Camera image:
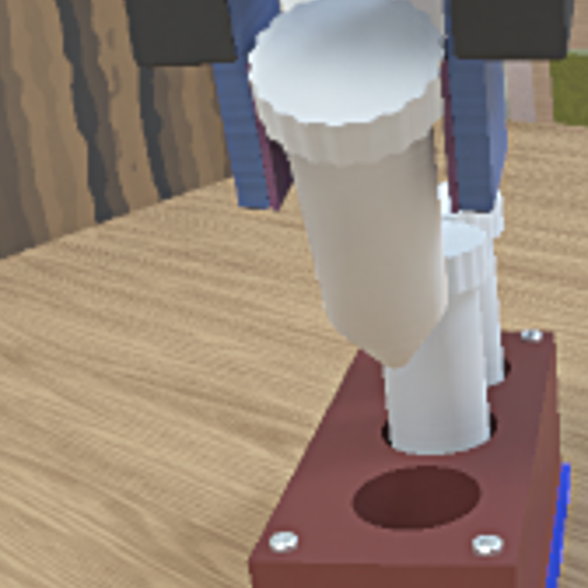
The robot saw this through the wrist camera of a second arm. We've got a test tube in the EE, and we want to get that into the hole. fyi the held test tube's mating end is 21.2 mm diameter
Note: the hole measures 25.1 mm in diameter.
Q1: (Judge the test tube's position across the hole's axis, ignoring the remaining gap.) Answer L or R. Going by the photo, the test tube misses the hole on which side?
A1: L

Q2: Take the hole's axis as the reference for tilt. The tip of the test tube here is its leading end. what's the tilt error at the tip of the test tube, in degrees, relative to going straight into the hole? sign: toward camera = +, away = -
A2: -35°
